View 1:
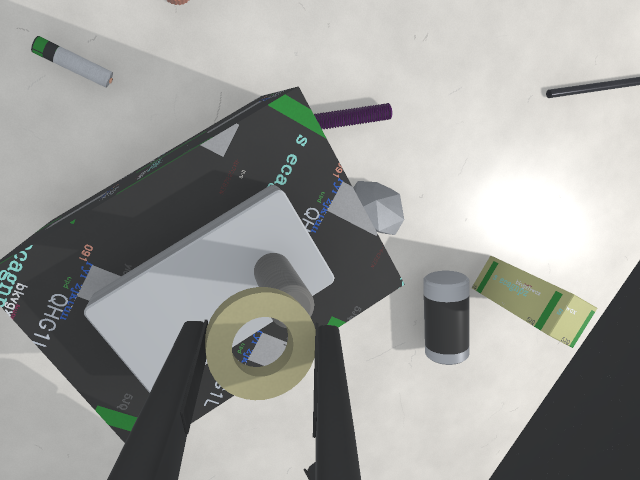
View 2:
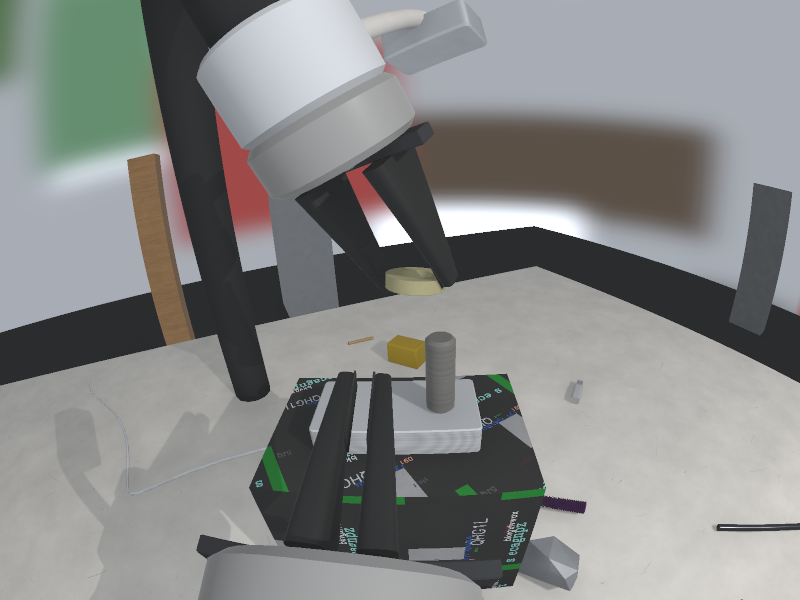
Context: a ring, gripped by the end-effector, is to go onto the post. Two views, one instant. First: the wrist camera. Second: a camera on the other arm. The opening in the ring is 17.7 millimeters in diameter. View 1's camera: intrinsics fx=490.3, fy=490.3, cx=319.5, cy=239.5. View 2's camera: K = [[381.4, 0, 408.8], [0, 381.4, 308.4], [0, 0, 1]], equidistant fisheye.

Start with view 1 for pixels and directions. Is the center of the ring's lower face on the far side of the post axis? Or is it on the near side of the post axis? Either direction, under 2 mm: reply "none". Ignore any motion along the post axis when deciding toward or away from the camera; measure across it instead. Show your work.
View 1: leading end at [259, 338], post at [292, 308]
View 2: leading end at [415, 287], post at [440, 336]
Let g be the gap along the axis, d the offset away from view 1's camera, and s the offset to the right in view 1
s ≈ -13.8 mm
In view 1 it looks 3.0 mm out along the axis: 0.42 g + 0.9 d + 0.08 s = 3.0
In view 2 it looks 26.1 mm out along the axis: 0.89 g - 0.46 d - 0.06 s = 26.1
Solving: g = 24.8 mm, d = -7.0 mm
Answer: Near side
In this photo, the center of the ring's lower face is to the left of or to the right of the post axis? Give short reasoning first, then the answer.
Leading end at [259, 338], post at [292, 308]
Gap along the axis ≈ 25.0 mm
Pushed straight on, it lands at [249, 307]
Its miss has a component of 39.6 px left
Scale that way ≈ 2.87 px/mm
Offset = 39.6 / 2.87 = 13.8 mm
Answer: Left
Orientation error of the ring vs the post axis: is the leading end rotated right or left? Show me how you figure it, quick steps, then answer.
Leading end at [259, 338]
10 mm back along its center line: [264, 350]
If it were straight, that would be at [263, 353]
The difference has a component of 2.3 px right
At about 3.62 px/mm, that's 2.3 / 3.62 = 0.6 mm
Its tail end leans asin(0.6 / 10) = 3° that way, so its leading end points left
Answer: Left
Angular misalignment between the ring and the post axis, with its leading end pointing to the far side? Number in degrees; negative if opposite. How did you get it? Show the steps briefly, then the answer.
If it were straight, the ring would be seen about 26° from end-on
It's seen about 21° from end-on
Its tail end leans 26 - 21 = 5° to the near side, so its leading end points to the far side
Answer: 5
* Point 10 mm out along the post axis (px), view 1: [298, 319]
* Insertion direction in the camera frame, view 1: [-0.25, -0.24, 0.94]
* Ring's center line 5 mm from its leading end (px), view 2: [415, 278]
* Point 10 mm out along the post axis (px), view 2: [440, 319]
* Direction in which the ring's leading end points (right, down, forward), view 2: [-0.04, 0.95, 0.32]
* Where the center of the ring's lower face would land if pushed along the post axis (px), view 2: [417, 329]
